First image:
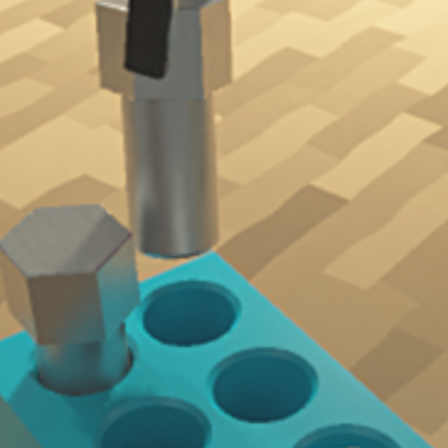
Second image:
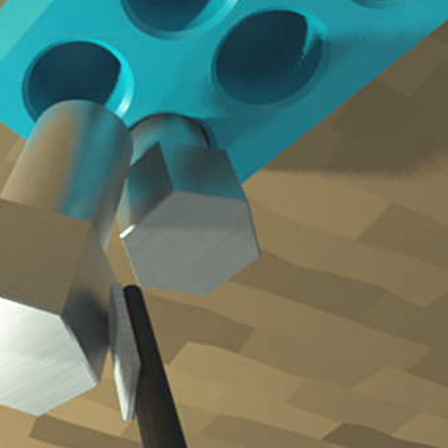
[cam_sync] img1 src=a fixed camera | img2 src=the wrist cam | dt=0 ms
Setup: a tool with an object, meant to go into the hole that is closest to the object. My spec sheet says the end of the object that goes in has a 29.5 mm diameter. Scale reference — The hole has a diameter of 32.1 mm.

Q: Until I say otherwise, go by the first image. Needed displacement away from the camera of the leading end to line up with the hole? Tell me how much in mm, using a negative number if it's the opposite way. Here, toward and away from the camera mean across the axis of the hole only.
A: -0.5

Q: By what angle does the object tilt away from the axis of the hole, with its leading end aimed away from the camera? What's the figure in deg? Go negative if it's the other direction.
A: -15.9

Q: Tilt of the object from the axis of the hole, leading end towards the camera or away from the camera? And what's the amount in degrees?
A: 15.9 deg towards

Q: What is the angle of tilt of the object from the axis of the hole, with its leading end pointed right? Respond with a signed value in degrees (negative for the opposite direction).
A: -2.5

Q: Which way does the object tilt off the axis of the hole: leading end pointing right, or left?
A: left
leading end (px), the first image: (175, 245)
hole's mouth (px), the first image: (188, 312)
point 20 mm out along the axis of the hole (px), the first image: (184, 265)
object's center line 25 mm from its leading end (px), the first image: (171, 172)
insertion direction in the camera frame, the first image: [0.01, 0.80, 0.60]
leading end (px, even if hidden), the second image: (83, 140)
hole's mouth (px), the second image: (77, 90)
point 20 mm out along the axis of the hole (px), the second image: (80, 120)
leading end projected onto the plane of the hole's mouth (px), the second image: (78, 96)
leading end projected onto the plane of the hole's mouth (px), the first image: (181, 312)
